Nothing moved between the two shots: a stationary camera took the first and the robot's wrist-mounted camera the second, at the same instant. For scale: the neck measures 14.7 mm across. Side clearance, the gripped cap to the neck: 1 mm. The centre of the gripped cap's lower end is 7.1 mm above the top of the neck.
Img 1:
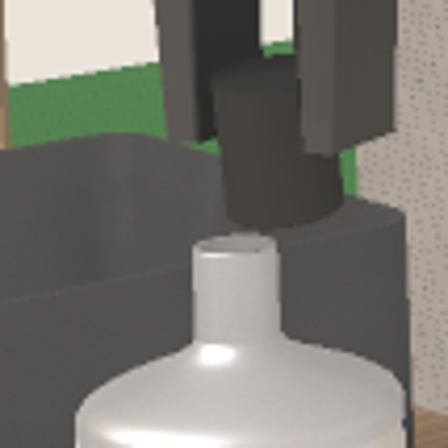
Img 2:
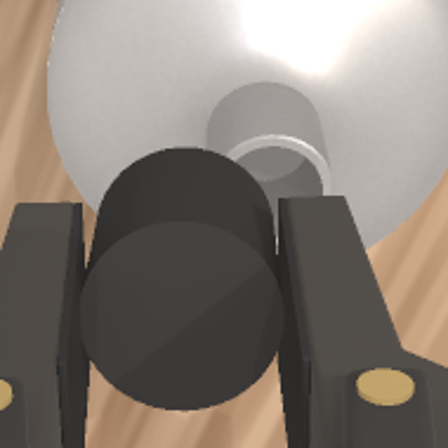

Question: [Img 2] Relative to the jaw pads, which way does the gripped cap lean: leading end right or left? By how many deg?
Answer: Right, 1 degree

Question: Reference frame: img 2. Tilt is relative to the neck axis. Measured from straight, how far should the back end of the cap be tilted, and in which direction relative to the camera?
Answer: 8°, away from the camera

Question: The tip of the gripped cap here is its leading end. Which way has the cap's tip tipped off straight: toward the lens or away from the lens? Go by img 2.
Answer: Away from the lens, by 8°.

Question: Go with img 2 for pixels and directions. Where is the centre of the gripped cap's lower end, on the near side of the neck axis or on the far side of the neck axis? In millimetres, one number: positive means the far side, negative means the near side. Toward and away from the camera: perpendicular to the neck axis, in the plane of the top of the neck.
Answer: +0.5
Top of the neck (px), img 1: (234, 244)
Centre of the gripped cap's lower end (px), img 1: (285, 208)
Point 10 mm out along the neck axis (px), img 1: (232, 189)
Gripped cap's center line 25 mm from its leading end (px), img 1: (271, 74)
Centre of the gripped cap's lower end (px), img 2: (185, 232)
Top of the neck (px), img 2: (271, 192)
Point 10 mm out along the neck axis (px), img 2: (277, 232)
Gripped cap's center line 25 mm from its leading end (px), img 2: (181, 317)
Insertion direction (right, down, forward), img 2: [0.00, -0.48, 0.88]
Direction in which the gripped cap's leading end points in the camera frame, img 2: [0.02, -0.35, 0.94]
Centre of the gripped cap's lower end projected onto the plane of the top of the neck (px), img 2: (184, 204)
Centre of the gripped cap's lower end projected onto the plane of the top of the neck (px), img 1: (287, 247)

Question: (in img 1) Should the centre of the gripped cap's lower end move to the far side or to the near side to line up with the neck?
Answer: Far side

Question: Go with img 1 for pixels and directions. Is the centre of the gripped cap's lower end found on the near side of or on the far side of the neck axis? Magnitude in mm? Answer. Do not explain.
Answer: Near side, 5.1 mm

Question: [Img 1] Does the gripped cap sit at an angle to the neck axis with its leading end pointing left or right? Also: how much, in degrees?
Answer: Right, 4 degrees

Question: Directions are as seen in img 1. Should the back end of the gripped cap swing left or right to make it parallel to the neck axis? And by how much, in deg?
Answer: Right, 4 degrees
